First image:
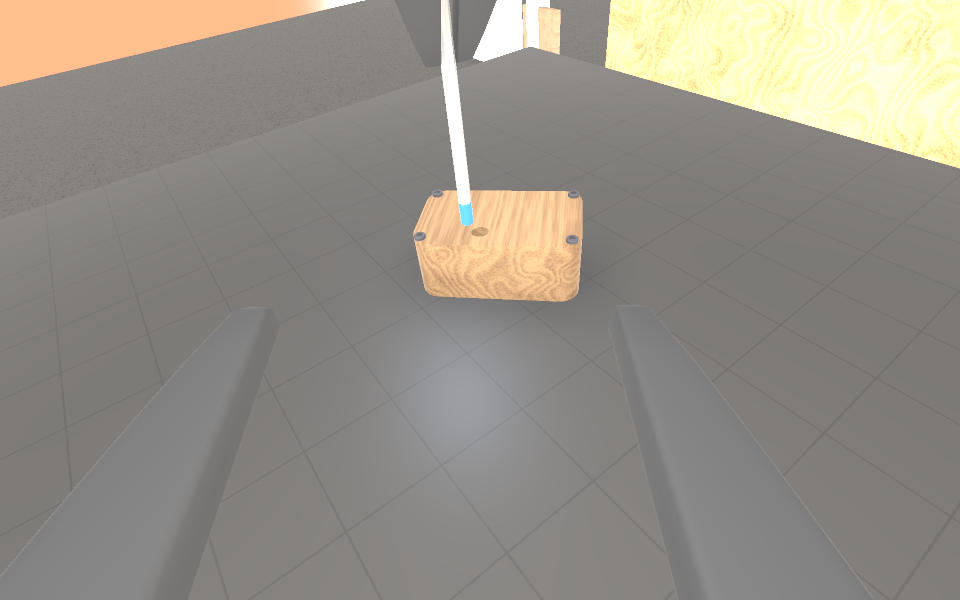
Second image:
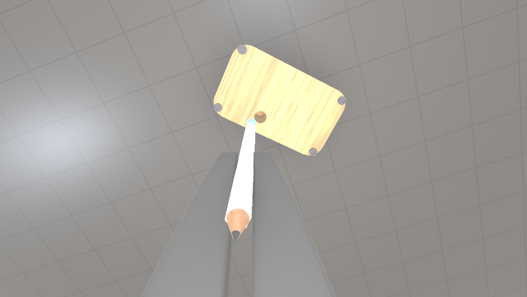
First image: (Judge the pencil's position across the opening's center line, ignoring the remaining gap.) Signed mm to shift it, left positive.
-7 mm
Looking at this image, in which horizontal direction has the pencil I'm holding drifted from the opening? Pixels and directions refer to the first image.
To the left.
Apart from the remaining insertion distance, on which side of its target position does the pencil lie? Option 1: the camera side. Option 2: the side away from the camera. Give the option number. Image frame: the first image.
1
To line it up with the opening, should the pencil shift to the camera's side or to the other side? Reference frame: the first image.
the other side
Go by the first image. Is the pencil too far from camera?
No
